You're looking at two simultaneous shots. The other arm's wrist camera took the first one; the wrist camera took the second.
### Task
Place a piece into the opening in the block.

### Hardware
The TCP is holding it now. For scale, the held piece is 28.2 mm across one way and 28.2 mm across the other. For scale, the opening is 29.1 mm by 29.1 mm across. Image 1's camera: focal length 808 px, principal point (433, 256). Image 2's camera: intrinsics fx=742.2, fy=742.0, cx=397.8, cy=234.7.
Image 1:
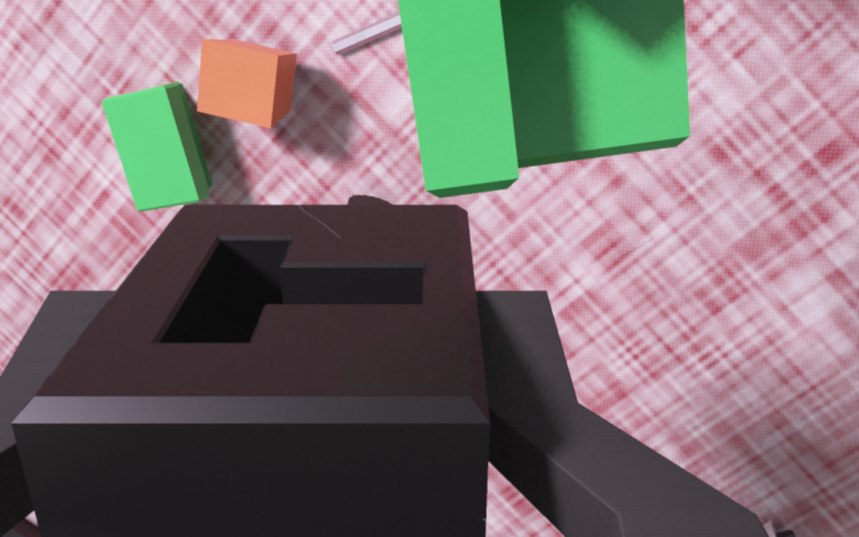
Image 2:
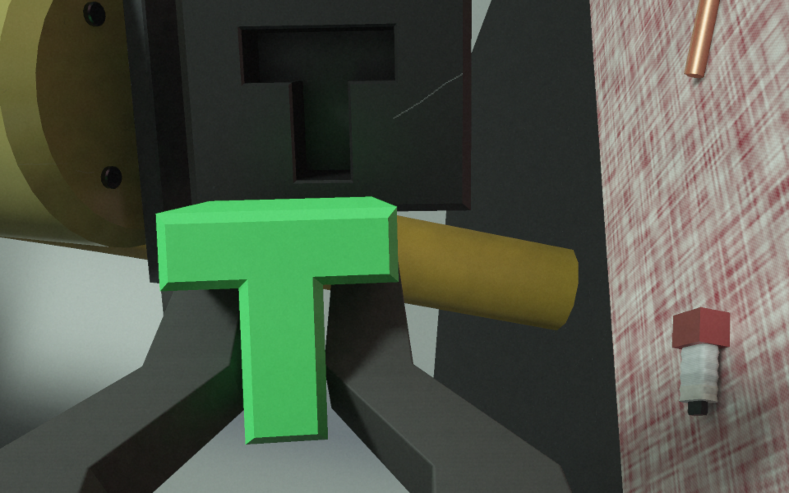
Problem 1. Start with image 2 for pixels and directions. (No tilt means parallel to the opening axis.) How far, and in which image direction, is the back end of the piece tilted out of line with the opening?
7° to the right
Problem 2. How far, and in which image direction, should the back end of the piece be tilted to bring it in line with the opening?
7° to the left
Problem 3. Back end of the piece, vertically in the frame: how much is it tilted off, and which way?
8°, up
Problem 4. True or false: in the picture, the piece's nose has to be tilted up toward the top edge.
True
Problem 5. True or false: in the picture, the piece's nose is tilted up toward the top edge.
False
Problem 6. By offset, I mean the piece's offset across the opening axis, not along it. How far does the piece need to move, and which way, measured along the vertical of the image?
29.4 mm toward the top
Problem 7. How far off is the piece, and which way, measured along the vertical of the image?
29.4 mm toward the bottom
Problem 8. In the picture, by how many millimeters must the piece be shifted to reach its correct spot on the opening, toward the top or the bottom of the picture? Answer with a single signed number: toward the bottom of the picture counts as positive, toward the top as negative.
-29.4 mm
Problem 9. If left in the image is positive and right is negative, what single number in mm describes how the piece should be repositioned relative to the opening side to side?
-3.1 mm
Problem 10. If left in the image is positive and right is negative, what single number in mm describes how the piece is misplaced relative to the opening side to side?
+3.1 mm
